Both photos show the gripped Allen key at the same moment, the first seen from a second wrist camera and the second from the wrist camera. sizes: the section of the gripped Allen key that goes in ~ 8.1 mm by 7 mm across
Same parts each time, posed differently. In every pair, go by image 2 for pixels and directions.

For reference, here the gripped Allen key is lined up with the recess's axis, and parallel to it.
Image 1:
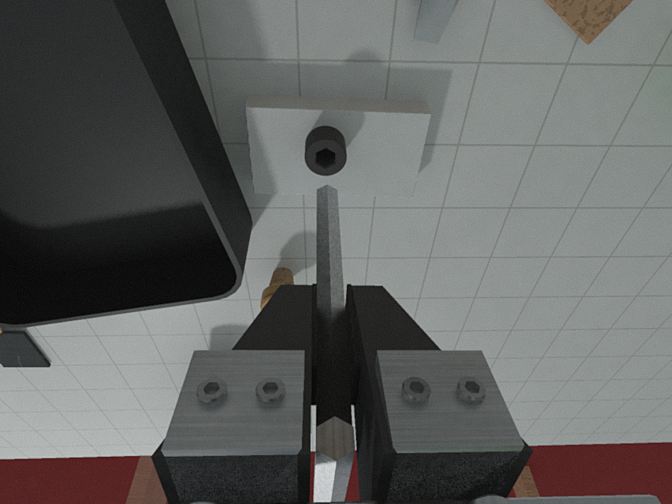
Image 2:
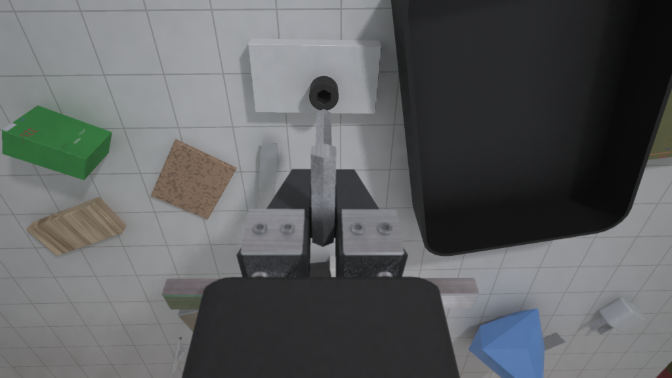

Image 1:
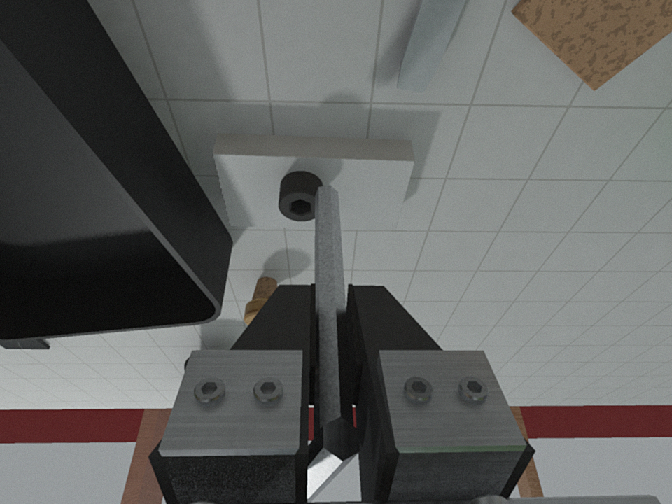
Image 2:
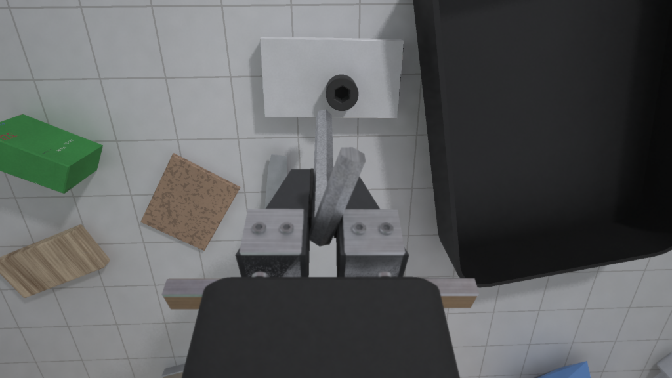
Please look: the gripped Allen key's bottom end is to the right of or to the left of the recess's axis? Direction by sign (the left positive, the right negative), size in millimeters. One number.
9
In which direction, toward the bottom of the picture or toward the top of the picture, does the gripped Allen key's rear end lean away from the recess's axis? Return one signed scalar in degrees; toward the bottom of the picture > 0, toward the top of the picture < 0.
11
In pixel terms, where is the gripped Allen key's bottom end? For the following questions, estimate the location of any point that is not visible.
[323, 116]
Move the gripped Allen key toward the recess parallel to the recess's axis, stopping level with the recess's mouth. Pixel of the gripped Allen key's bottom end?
[323, 114]

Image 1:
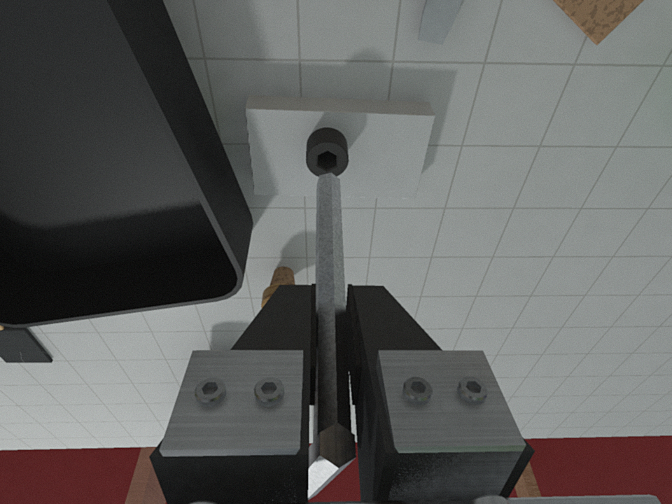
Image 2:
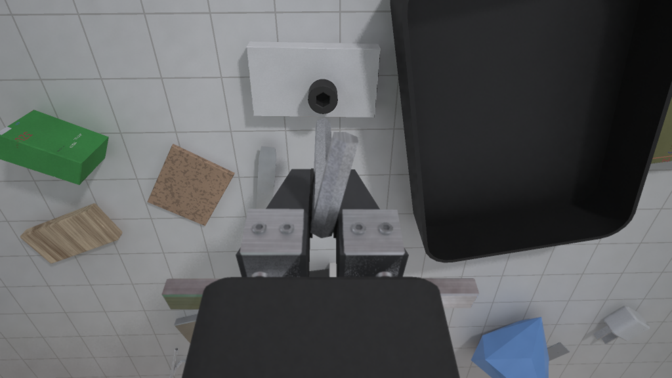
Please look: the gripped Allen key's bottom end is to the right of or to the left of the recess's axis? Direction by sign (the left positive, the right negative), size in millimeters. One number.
0
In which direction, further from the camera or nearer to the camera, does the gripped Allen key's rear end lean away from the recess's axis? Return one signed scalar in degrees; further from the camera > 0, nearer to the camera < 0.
-4
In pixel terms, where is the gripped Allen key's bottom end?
[323, 124]
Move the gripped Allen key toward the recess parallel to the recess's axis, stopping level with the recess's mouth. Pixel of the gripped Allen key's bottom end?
[323, 109]

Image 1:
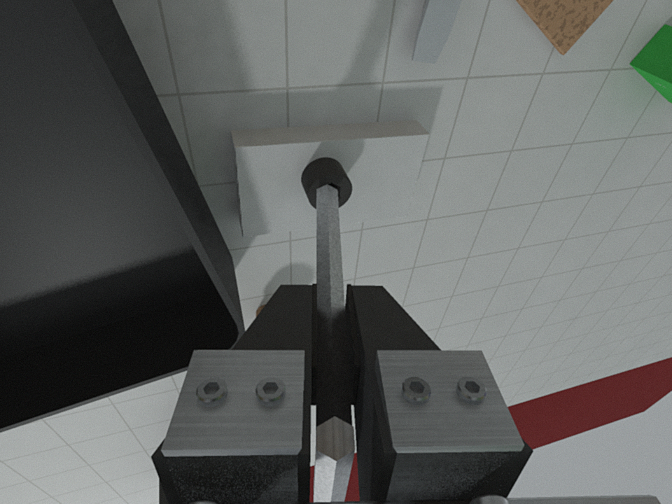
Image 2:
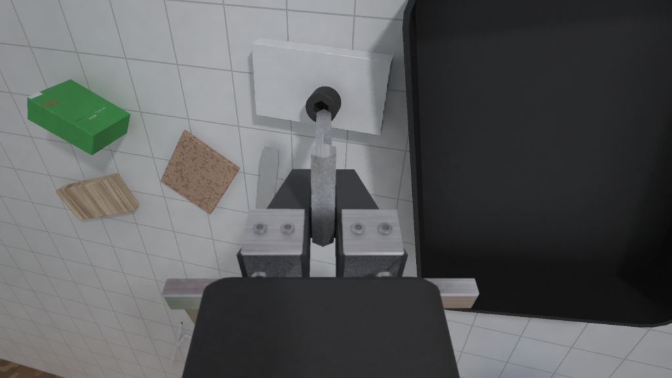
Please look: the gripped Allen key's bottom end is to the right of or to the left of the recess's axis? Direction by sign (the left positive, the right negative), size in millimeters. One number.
-2
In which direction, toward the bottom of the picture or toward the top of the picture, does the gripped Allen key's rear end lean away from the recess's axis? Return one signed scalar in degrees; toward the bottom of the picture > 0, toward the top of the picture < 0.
2
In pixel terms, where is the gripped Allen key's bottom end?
[323, 116]
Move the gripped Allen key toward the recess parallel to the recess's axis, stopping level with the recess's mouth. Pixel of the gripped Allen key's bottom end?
[325, 113]

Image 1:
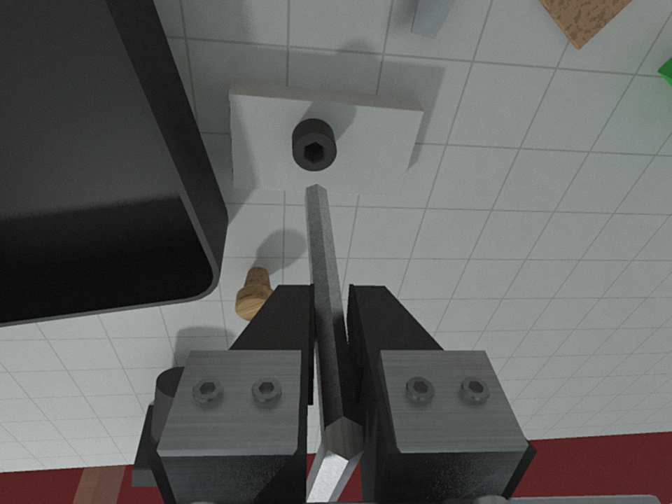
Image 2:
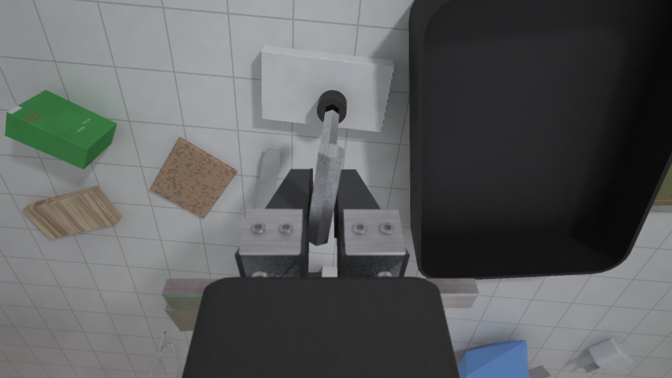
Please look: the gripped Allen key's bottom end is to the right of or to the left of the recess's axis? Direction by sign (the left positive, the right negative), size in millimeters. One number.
0
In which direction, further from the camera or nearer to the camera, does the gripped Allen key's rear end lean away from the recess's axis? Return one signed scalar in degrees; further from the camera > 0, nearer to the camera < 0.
0
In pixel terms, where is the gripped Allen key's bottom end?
[331, 116]
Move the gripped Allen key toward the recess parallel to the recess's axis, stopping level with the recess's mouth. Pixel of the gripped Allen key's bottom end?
[333, 102]

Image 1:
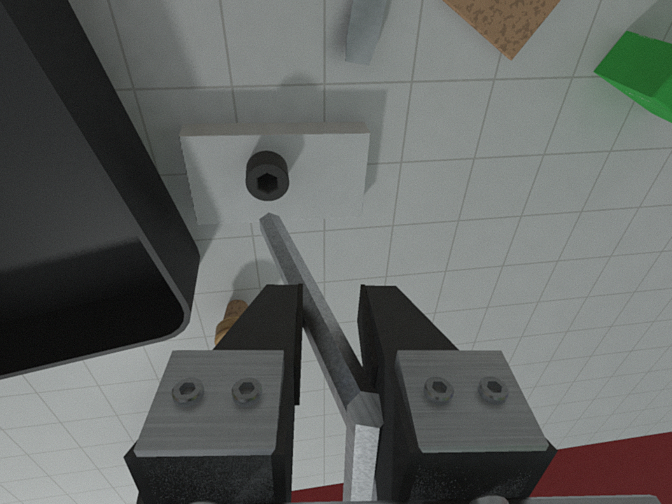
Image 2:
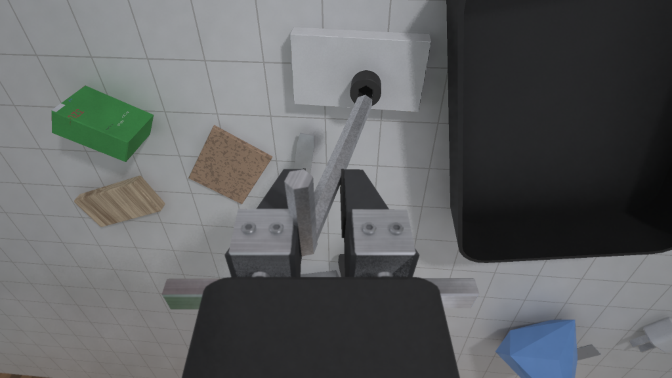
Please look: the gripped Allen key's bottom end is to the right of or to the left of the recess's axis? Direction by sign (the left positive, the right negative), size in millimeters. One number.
0
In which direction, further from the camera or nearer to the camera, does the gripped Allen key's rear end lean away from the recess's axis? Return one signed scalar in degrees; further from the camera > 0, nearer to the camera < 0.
7
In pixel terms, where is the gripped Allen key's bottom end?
[365, 101]
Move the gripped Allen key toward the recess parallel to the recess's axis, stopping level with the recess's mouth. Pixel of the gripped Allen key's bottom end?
[366, 84]
